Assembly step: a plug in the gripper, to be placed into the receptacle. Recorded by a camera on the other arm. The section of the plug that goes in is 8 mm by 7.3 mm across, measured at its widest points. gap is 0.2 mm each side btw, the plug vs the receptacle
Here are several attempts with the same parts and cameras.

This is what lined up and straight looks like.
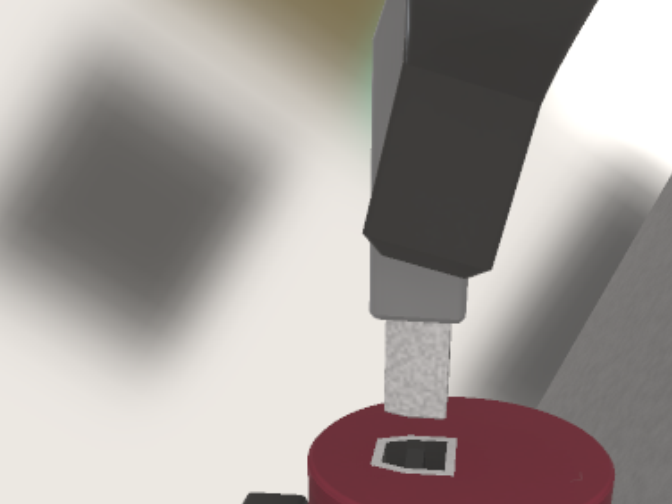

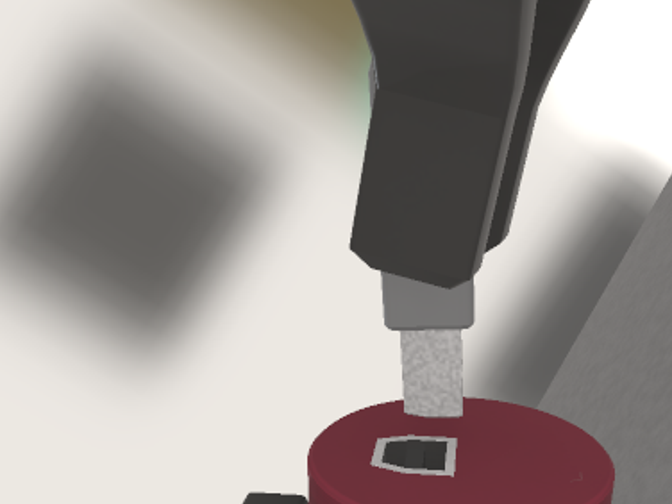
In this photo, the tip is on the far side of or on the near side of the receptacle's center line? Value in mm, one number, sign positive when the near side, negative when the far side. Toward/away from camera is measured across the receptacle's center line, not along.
-6
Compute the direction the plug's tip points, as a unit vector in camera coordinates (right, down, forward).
[0.02, 0.90, 0.44]

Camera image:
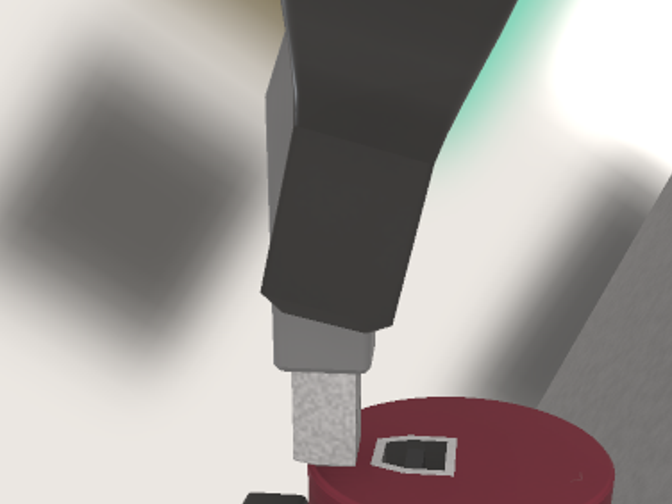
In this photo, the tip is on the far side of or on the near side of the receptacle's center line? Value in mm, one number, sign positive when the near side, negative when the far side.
2
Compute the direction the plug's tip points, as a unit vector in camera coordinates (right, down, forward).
[-0.05, 0.92, 0.39]

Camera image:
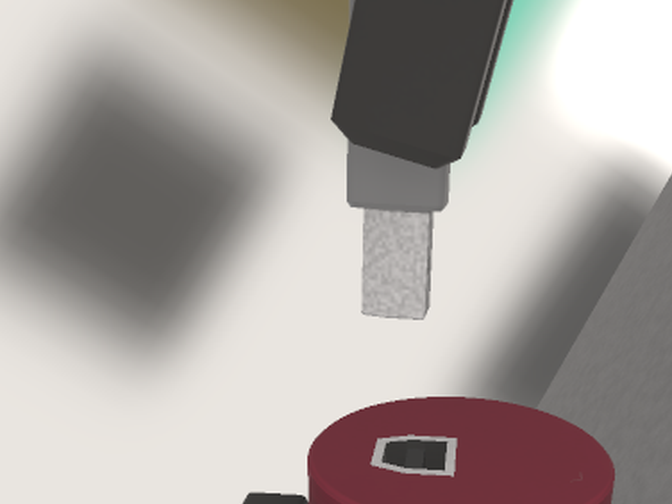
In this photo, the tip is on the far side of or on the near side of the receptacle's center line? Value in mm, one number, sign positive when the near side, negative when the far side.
-2
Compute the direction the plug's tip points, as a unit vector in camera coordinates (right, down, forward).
[-0.05, 0.96, 0.29]

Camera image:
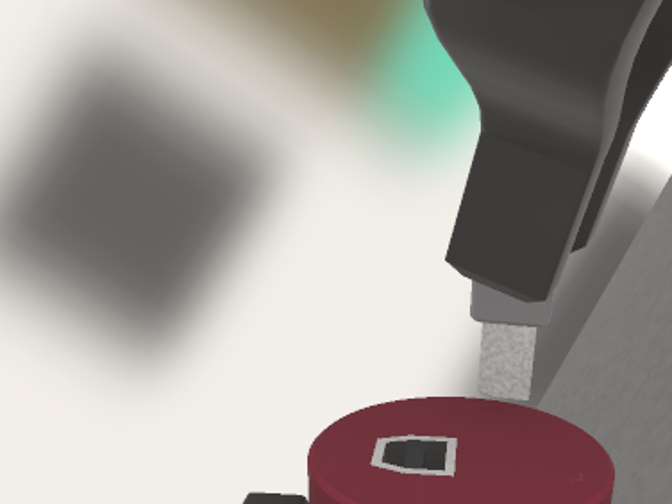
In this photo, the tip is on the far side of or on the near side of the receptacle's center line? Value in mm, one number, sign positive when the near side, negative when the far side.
-21
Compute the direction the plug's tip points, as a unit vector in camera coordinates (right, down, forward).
[-0.05, 0.85, 0.52]

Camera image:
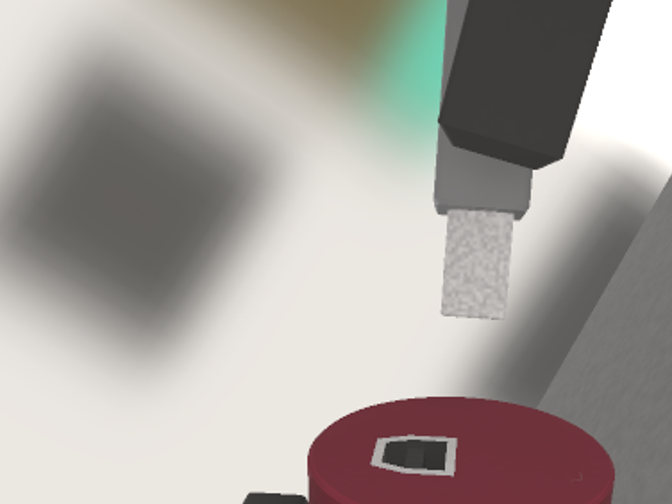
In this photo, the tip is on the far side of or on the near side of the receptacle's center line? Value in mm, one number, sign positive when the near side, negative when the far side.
-1
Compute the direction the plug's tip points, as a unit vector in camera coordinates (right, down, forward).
[-0.07, 0.99, 0.11]

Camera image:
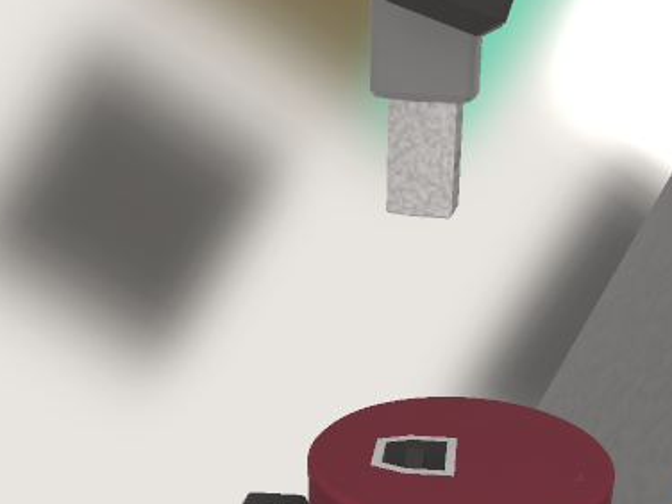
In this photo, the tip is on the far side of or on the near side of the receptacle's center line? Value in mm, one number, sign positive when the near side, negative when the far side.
-2
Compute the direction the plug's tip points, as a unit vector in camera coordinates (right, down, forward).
[-0.05, 0.92, 0.39]

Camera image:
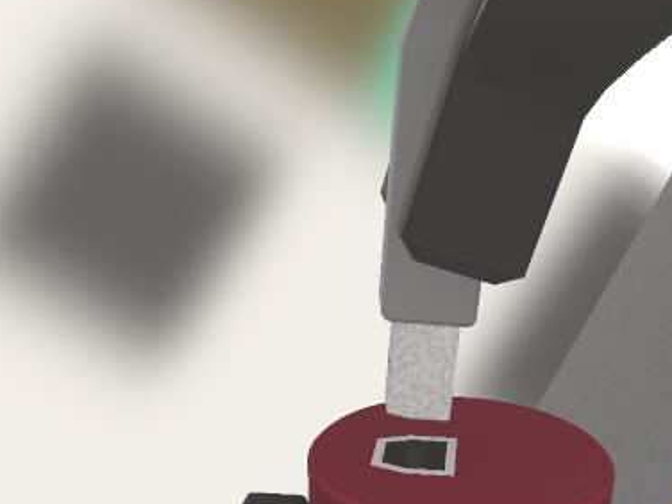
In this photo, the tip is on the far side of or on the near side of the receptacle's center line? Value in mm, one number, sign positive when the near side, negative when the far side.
0
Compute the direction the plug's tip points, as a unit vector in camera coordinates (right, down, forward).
[-0.11, 0.91, 0.39]
